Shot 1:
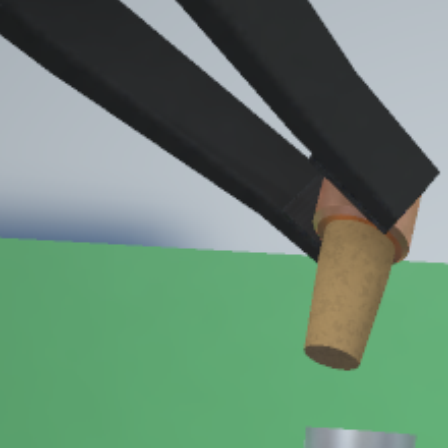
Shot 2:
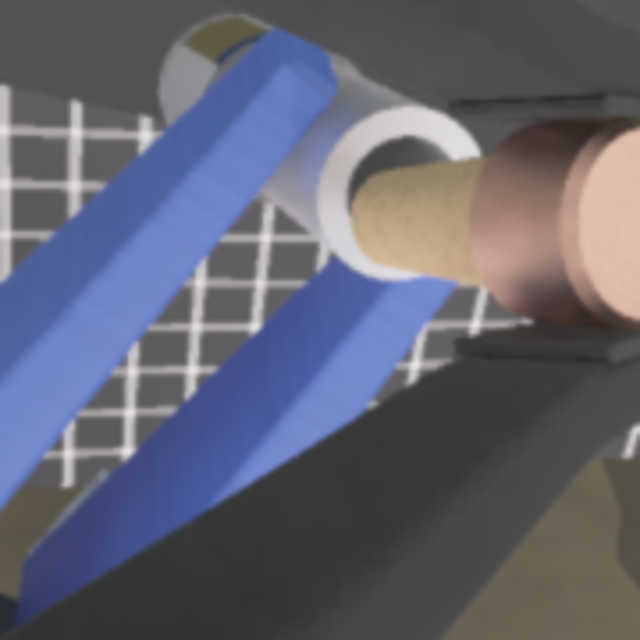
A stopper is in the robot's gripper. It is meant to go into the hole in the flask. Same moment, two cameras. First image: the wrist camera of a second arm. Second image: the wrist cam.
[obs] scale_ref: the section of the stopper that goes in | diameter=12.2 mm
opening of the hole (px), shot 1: (362, 431)
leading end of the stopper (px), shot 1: (331, 358)
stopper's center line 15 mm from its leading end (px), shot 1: (351, 280)
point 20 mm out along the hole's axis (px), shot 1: (367, 316)
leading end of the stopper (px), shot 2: (392, 218)
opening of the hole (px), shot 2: (404, 194)
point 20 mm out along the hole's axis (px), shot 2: (478, 240)
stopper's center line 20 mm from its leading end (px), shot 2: (521, 221)
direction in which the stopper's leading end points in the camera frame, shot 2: [-0.70, 0.01, 0.71]
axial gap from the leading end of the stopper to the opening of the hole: 12 mm
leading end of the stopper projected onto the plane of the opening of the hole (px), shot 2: (353, 191)
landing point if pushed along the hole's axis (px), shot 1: (328, 428)
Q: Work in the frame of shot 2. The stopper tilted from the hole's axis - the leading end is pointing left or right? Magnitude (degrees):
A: left, 15°
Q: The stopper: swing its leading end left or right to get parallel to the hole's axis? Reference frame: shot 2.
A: right
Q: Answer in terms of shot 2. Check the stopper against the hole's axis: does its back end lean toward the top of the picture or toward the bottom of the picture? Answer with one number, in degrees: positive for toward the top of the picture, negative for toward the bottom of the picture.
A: +10
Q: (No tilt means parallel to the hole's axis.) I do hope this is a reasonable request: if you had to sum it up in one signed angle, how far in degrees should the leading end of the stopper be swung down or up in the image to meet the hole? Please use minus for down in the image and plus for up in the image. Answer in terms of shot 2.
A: +10°
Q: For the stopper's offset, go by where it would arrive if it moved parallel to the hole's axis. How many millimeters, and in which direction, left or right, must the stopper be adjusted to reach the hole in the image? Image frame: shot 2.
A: 6 mm, right
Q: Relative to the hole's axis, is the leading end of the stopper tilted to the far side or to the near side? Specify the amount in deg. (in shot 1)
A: near side, 16°
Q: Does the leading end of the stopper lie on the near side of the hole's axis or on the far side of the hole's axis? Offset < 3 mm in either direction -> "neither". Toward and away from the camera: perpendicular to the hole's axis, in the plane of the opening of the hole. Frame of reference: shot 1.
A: neither
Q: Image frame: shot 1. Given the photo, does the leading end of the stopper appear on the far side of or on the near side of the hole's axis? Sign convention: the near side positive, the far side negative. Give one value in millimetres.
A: +1
